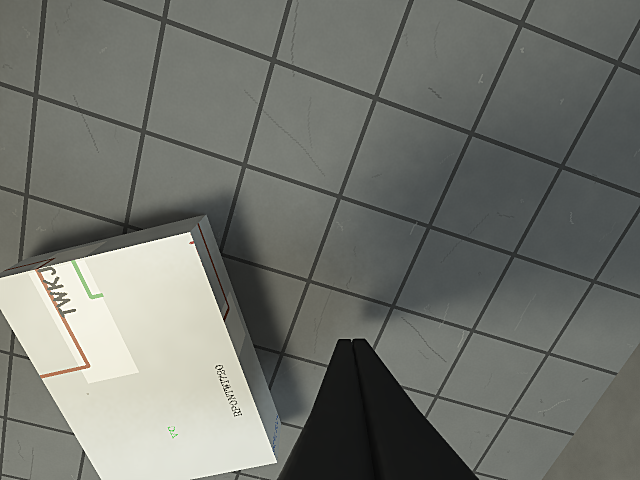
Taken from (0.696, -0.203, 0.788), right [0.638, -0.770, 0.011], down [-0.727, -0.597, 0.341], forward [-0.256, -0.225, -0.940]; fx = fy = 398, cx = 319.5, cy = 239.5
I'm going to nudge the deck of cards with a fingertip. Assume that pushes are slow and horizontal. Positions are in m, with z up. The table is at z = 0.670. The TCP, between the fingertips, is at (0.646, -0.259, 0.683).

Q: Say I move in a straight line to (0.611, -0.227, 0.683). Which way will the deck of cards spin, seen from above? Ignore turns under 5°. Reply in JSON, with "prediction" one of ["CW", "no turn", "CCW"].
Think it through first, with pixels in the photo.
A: The push goes from (351, 347) to (204, 365).
In the photo, it goes mostly left.
The center of mass is at (155, 363). Projected to the push's height, it's at (150, 371).
The push's line passes through the center of mass.
Pushing left, through the center of mass, slides it with almost no turn.
Answer: {"prediction": "no turn"}
